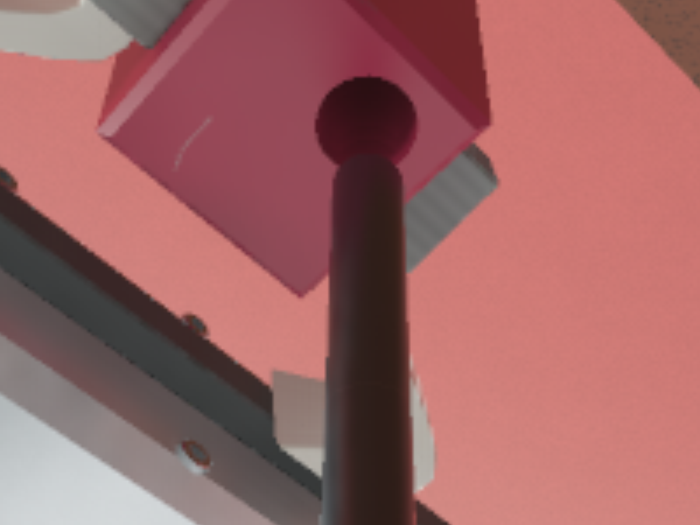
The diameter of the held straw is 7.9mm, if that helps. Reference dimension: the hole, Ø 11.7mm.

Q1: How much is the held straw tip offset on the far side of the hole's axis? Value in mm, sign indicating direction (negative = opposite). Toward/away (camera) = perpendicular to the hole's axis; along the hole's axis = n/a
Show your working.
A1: Leading end at (367, 187), hole at (366, 126)
Gap along the axis ≈ 9.2 mm
Pushed straight in, it lands at (367, 146)
Its miss has a component of 19.6 px farther from the camera
Scale that way ≈ 8.32 px/mm
Offset = 19.6 / 8.32 = 2.4 mm
So: 2.4
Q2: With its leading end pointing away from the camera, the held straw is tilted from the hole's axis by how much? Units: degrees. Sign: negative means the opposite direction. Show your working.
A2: If it were straight, the held straw would be seen about 29° from end-on
It's seen about 29° from end-on
Its rear end leans 29 - 29 = 0°
So: 0
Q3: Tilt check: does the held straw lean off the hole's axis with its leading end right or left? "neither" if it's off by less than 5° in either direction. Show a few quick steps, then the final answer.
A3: Leading end at (367, 187)
50 mm back along its center line: (368, 484)
If it were straight, that would be at (368, 484)
The difference has a component of 0.0 px left
At about 11.68 px/mm, that's 0.0 / 11.68 = 0.0 mm
Its rear end leans asin(0.0 / 50) = 0° that way
So: neither
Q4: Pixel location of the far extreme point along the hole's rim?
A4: (366, 174)
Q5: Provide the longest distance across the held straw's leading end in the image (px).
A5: 71 px
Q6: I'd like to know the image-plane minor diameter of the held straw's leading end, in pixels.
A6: 66 px
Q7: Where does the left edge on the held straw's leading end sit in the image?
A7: (332, 187)
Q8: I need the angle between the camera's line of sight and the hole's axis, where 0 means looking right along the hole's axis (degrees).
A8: 27°
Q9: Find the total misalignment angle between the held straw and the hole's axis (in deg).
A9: 0°
